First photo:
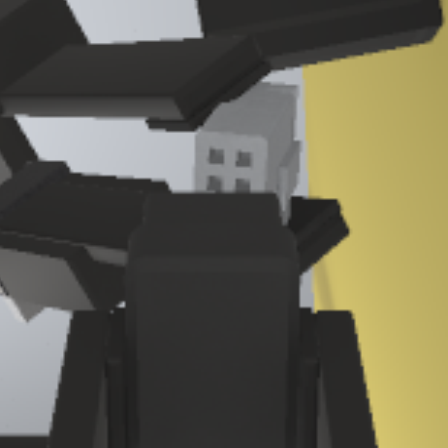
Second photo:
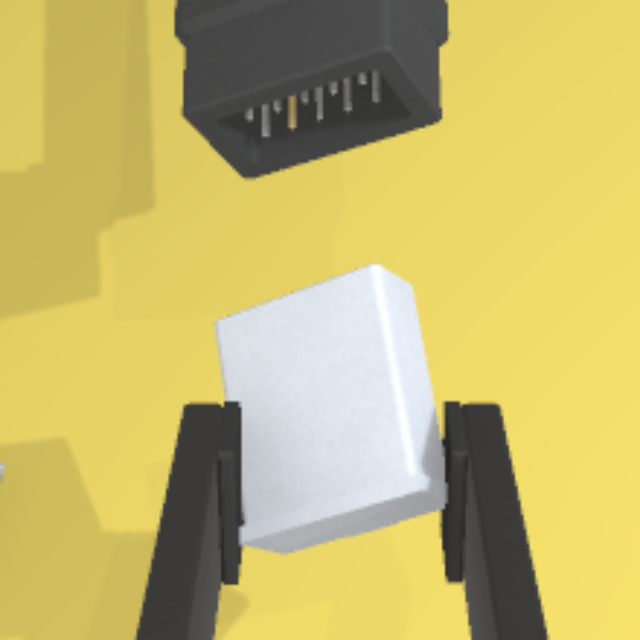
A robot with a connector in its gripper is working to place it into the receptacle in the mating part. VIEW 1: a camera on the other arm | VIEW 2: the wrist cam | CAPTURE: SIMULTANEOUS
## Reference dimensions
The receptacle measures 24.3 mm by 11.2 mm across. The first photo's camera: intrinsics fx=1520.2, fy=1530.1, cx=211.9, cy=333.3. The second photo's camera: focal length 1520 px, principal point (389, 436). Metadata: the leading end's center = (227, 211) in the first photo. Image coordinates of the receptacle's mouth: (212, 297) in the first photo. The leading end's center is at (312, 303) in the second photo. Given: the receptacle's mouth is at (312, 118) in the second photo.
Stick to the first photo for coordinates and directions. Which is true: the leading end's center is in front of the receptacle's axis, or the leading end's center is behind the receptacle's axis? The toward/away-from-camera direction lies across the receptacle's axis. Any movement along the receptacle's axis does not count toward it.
In front

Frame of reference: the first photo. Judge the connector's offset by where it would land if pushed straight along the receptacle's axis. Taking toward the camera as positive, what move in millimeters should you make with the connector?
-1.3 mm

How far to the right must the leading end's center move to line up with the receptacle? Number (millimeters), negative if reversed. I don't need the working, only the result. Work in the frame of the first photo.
-2.3

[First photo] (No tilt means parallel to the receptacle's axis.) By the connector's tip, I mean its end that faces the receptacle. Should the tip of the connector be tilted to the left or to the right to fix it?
The tip should be tilted to the right.

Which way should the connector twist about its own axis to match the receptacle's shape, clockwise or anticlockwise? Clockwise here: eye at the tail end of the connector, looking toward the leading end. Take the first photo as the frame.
Clockwise

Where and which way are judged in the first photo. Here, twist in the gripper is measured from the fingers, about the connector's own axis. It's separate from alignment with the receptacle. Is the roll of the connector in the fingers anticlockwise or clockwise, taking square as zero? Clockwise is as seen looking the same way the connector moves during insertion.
Anticlockwise

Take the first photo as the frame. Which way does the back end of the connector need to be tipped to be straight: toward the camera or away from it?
The back end needs to be tipped toward the camera.
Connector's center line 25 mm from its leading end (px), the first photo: (255, 164)
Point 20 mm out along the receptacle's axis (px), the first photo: (212, 237)
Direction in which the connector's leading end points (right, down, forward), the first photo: [-0.19, 0.38, -0.90]
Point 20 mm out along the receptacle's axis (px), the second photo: (313, 247)
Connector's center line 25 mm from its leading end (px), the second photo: (344, 490)
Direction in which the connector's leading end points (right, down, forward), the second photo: [-0.17, -0.95, 0.28]
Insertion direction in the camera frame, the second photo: [-0.03, -0.91, 0.42]
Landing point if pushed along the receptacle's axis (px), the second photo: (311, 130)
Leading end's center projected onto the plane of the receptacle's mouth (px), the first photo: (228, 288)
